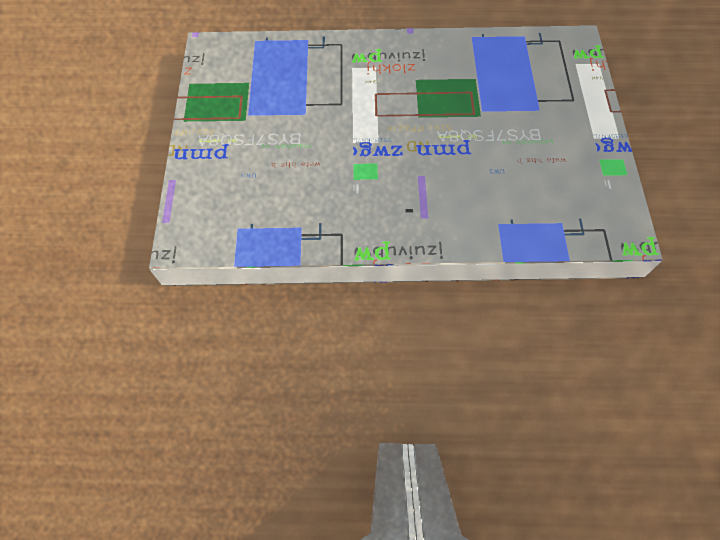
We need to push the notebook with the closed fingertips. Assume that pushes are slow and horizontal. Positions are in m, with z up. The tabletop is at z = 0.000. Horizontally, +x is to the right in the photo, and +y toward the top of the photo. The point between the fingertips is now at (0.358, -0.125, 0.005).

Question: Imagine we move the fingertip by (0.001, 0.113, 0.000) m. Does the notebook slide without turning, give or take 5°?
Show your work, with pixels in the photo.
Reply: The push goes from (406, 461) to (398, 106).
In the photo, it goes mostly up.
The center of mass is at (397, 145).
The push's line passes through the center of mass.
Pushing up, through the center of mass, slides it with almost no turn.
Answer: Yes

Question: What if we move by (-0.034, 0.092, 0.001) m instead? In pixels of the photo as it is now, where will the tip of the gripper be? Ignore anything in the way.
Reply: (289, 155)

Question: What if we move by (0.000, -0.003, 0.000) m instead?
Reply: (407, 473)
